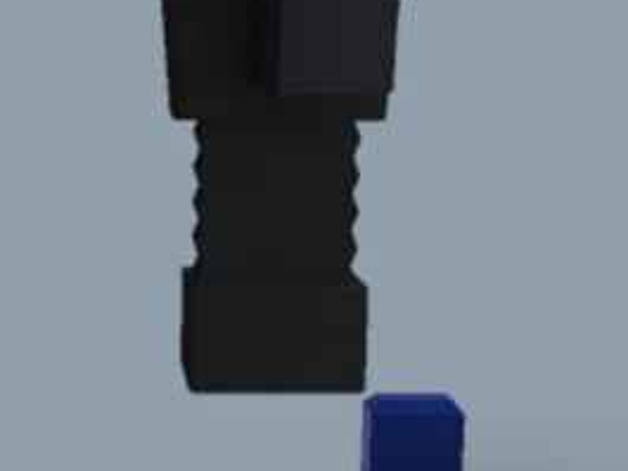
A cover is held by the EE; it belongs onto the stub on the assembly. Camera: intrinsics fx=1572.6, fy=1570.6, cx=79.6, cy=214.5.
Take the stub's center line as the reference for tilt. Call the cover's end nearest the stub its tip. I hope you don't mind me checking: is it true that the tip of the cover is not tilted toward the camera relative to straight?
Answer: No
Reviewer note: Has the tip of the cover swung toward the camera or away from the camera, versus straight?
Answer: The tip has swung 2° toward the camera.
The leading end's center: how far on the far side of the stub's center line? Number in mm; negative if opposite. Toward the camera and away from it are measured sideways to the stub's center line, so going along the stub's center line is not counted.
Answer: -5
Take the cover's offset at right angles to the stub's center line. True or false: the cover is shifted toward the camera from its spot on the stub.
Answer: True
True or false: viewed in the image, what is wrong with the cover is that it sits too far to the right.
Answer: False
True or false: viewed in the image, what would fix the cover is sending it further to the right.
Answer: True
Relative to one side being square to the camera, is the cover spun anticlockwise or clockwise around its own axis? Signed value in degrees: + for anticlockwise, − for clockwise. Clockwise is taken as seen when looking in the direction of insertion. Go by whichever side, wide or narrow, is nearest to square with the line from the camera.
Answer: +7
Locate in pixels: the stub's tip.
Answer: [413, 396]
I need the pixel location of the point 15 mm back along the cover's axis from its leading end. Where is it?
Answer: [273, 199]
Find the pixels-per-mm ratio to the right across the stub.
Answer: 12.1
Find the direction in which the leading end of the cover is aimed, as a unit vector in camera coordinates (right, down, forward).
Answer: [0.00, 0.99, 0.15]
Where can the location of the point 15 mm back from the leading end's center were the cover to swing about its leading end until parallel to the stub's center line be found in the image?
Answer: [274, 200]
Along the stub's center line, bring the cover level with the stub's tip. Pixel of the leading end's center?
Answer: [269, 405]
